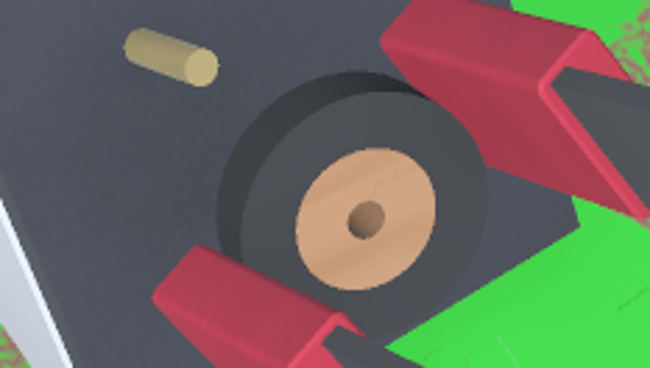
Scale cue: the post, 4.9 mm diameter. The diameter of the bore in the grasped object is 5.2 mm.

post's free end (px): (201, 67)
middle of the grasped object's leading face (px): (336, 195)
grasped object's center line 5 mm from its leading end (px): (351, 207)
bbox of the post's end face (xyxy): [184, 49, 218, 86]
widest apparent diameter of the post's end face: 38 px
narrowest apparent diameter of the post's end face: 32 px
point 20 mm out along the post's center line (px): (279, 95)
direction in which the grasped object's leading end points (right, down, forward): [-0.26, -0.39, 0.88]
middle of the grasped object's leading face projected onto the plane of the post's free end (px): (322, 189)
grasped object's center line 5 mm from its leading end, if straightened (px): (356, 203)
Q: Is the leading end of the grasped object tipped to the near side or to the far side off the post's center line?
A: far side
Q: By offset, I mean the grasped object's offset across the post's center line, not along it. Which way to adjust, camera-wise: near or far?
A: Near.
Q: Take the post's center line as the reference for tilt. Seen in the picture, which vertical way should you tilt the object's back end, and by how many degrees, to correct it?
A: Up, 9°
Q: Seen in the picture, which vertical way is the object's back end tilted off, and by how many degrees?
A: Down, 9°
